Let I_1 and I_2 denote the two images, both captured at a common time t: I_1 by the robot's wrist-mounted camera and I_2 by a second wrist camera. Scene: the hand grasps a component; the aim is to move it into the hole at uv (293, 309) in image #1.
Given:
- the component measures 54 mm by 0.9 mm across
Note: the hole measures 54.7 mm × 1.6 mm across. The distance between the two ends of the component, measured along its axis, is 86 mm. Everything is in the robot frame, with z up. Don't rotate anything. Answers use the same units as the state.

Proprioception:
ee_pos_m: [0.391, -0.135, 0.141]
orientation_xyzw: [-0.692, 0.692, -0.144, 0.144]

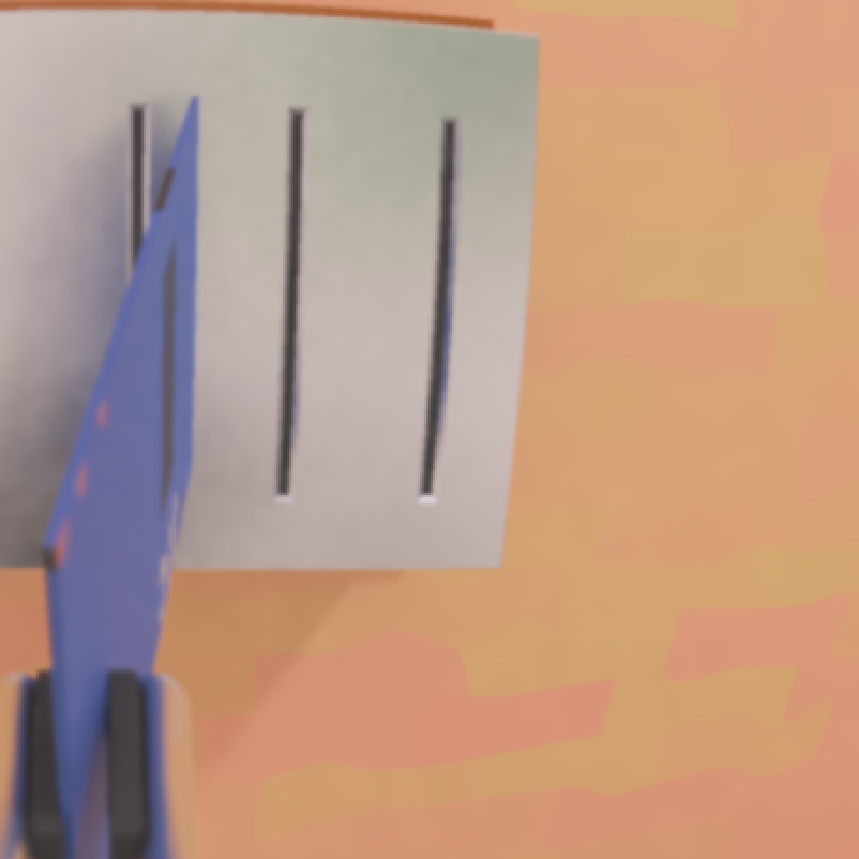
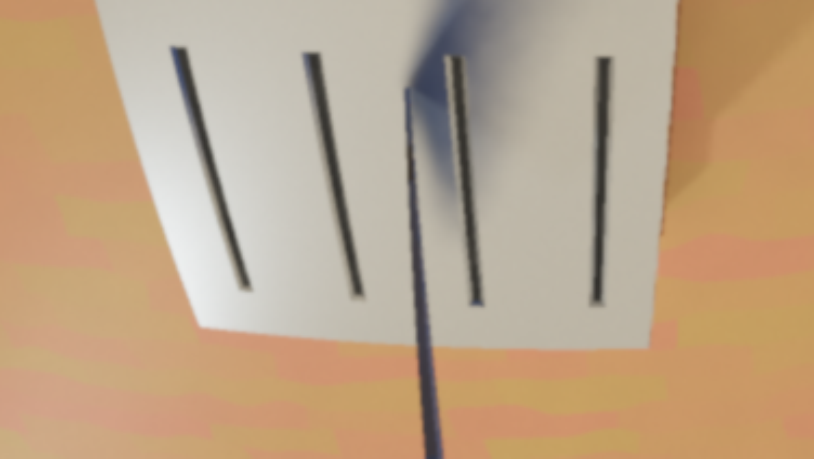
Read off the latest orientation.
[-0.692, 0.692, -0.144, 0.144]
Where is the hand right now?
[0.391, -0.135, 0.141]
